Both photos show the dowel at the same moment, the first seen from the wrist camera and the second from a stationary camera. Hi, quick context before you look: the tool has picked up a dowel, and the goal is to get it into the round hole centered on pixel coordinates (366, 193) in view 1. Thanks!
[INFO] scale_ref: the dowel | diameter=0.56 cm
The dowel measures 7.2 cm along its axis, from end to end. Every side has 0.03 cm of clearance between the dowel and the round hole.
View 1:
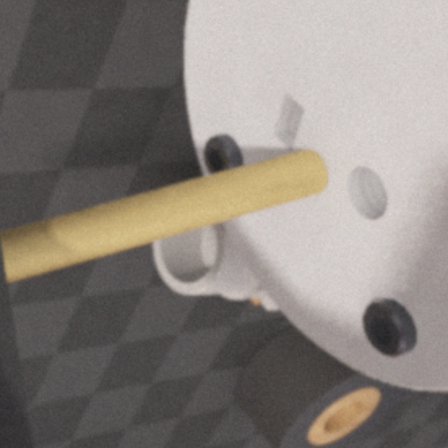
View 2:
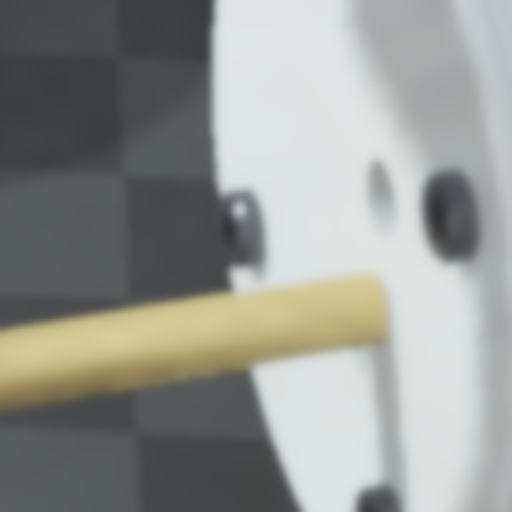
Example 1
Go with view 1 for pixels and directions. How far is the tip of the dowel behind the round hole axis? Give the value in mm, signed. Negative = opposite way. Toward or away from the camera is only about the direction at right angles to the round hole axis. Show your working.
View 1: leading end at (311, 171), round hole at (366, 193)
View 2: leading end at (376, 307), round hole at (381, 199)
Let g be the gap along the axis, d the offset away from view 1's camera, and s the offset downward in view 1
s ≈ -4.4 mm
In view 1 it looks 4.8 mm out along the axis: 0.78 g + 0.62 d + 0.01 s = 4.8
In view 2 it looks 7.9 mm across the axis (down is positive): 1.0 d - 0.09 s = 7.9
Solving: g = 0.2 mm, d = 7.5 mm
Answer: 7.5

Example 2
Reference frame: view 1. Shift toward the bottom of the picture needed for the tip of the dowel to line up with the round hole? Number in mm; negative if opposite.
4.4

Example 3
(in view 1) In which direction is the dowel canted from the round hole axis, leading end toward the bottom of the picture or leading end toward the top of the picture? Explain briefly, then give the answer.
Leading end at (311, 171)
30 mm back along its center line: (86, 234)
If it were straight, that would be at (90, 242)
The difference has a component of 9.4 px toward the top of the picture
At about 8.96 px/mm, that's 9.4 / 8.96 = 1.0 mm
Its rear end leans asin(1.0 / 30) = 2° that way, so its leading end points toward the bottom of the picture
Answer: Down
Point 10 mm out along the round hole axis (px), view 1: (293, 217)
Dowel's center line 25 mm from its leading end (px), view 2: (51, 362)
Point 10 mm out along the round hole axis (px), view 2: (251, 218)
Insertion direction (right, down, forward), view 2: [0.97, -0.15, 0.19]
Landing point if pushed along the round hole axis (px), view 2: (379, 307)
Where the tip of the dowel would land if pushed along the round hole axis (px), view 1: (313, 170)

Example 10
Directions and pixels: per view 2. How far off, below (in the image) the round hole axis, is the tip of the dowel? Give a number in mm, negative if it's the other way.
7.8

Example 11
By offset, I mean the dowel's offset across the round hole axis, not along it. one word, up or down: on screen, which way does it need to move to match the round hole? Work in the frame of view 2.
up
